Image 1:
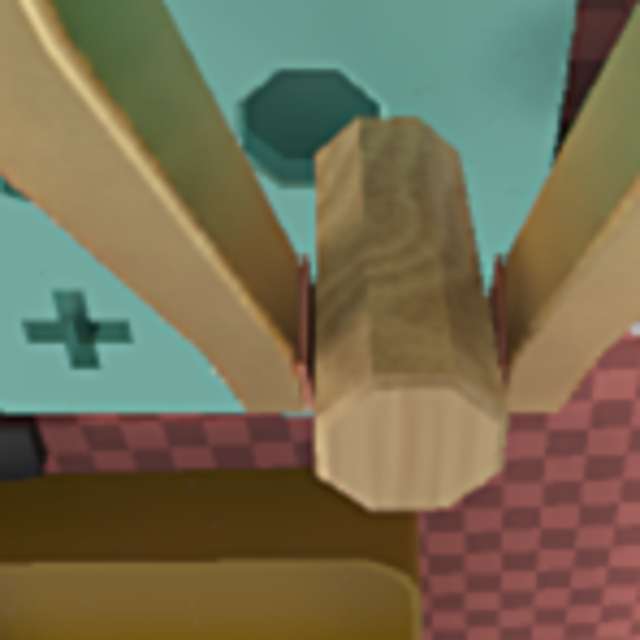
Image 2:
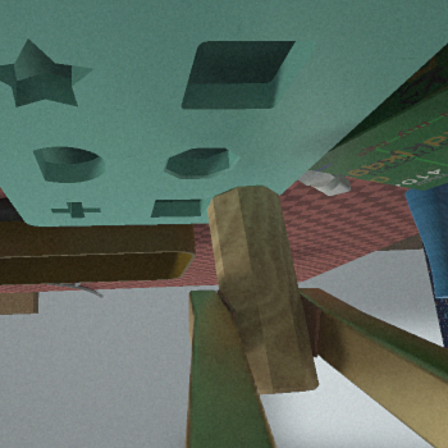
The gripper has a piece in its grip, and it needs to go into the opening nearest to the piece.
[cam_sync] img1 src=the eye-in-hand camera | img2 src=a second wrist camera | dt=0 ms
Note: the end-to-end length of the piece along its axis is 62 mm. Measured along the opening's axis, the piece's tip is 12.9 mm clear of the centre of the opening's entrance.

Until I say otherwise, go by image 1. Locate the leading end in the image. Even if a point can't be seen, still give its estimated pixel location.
[387, 174]
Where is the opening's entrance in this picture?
[309, 130]
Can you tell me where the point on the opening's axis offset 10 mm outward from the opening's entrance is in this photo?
[306, 165]
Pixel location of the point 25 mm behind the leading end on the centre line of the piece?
[395, 266]
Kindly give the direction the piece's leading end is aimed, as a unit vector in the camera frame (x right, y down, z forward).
[-0.05, -0.74, 0.67]
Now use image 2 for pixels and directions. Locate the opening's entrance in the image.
[200, 164]
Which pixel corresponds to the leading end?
[241, 199]
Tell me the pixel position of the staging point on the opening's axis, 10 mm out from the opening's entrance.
[202, 192]
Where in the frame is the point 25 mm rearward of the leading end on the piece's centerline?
[254, 270]
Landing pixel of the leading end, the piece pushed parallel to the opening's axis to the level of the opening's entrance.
[237, 163]
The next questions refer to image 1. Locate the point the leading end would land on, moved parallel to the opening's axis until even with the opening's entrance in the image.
[387, 128]
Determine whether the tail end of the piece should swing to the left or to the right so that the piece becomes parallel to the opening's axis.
left
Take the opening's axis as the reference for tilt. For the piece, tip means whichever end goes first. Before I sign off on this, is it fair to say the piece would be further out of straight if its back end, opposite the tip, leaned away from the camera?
No
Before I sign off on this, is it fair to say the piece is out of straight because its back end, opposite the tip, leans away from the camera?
No
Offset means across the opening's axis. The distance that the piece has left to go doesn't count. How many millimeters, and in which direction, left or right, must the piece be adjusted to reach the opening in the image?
12.7 mm, left
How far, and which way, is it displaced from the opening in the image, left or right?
12.7 mm right
